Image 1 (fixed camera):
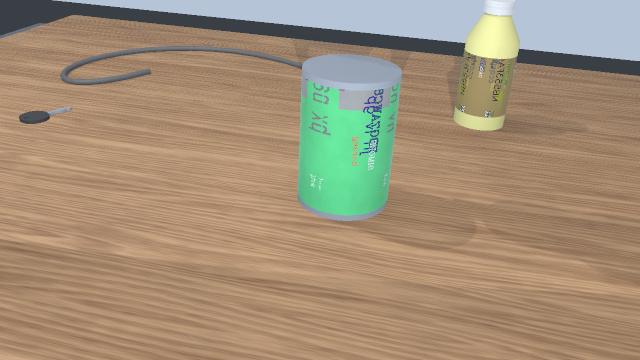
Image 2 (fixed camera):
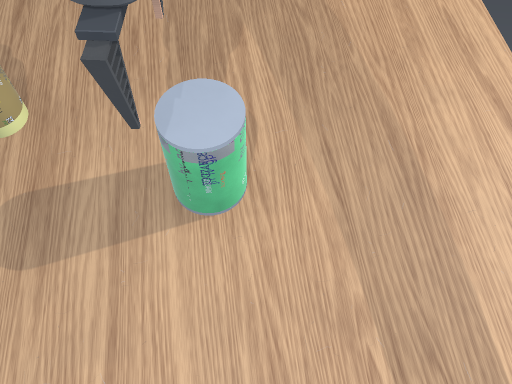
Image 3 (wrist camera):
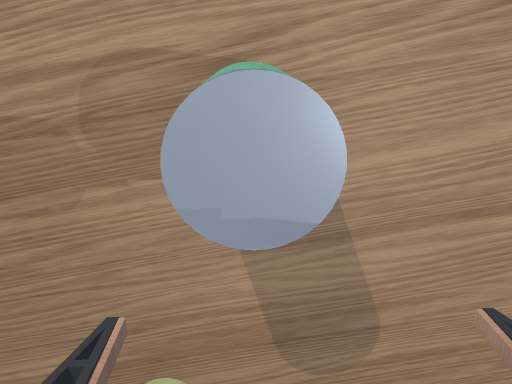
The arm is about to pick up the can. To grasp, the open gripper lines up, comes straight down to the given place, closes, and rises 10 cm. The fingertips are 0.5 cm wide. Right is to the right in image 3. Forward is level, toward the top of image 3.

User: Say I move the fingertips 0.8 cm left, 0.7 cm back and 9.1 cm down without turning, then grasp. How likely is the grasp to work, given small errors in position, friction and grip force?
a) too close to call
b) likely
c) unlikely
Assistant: c

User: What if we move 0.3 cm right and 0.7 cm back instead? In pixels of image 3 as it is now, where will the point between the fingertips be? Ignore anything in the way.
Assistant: (312, 340)

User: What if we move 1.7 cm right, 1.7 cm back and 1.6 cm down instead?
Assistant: (345, 331)
